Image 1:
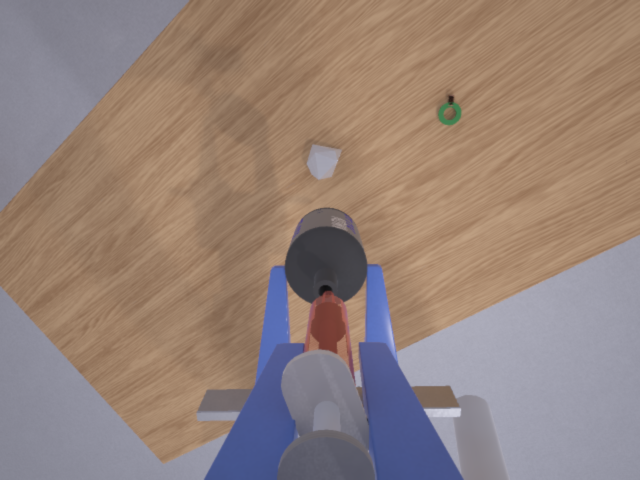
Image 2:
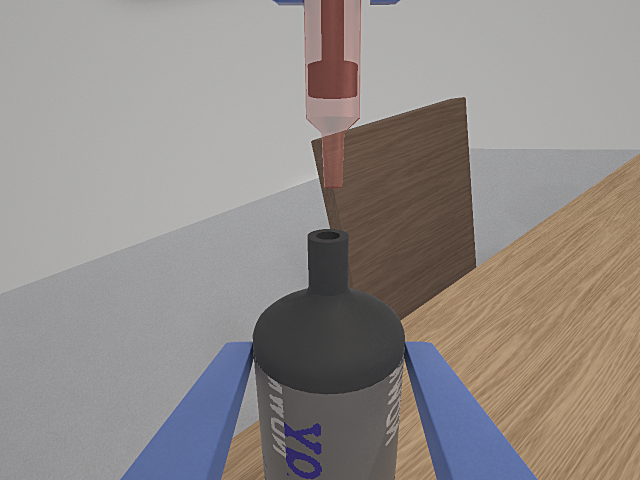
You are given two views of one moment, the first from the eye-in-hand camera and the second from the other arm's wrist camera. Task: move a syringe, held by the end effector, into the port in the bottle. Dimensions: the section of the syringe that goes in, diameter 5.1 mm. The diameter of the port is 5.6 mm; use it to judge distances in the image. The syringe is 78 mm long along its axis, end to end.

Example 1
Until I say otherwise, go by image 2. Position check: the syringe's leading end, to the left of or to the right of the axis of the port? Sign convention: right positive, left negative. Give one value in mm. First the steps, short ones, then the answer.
Tip at (333, 187), port at (328, 235)
Gap along the axis ≈ 10.6 mm
Pushed straight in, it lands at (333, 231)
Its miss has a component of 5.2 px right
Scale that way ≈ 4.28 px/mm
Offset = 5.2 / 4.28 = 1.2 mm
=> 1.2
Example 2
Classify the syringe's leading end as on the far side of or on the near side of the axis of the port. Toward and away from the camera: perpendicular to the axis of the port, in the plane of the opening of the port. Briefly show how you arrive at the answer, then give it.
Image 2: tip at (333, 187), port at (328, 235)
Image 1: tip at (328, 296), port at (325, 291)
Let g be the gap along the axis, d the offset away from image 2's camera, and s the offset to the right in image 2
s ≈ 1.2 mm
In image 2 it looks 10.9 mm out along the axis: 0.94 g + 0.33 d = 10.9
In image 1 it looks 1.7 mm out along the axis: 0.42 g - 0.91 d - 0.03 s = 1.7
Solving: g = 10.6 mm, d = 3.0 mm
=> Far side
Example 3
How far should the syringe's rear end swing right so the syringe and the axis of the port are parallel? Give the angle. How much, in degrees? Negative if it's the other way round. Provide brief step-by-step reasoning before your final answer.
Tip at (333, 187)
30 mm back along its center line: (332, 44)
If it were straight, that would be at (332, 40)
The difference has a component of 0.1 px left
At about 4.87 px/mm, that's 0.1 / 4.87 = 0.0 mm
Its rear end leans asin(0.0 / 30) = 0° that way
=> 0
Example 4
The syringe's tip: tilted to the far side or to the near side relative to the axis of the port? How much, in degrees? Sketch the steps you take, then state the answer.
If it were straight, the syringe would be seen about 78° from end-on
It's seen about 84° from end-on
Its rear end leans 84 - 78 = 6° to the far side, so its tip points to the near side
=> Near side, 6 degrees
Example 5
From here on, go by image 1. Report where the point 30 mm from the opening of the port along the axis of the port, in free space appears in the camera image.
(324, 333)
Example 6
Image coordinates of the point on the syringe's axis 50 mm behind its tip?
(327, 374)
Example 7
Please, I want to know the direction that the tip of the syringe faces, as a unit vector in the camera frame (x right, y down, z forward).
[0.00, -0.16, 0.99]
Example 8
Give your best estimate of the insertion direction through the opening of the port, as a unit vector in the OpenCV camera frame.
[0.00, -0.26, 0.97]
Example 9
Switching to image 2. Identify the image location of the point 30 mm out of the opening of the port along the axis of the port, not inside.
(327, 96)
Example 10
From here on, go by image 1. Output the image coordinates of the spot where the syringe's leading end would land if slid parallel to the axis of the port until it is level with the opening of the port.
(328, 284)
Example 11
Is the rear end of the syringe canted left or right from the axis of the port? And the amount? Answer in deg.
0 degrees
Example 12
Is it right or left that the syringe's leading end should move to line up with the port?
Left
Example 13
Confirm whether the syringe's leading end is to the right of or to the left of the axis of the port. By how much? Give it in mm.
Right, 1.1 mm
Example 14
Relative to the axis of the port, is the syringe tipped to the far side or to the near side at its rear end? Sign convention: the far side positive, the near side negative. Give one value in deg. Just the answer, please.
-6
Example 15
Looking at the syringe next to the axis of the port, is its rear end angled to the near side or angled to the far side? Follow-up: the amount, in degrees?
Near side, 6 degrees
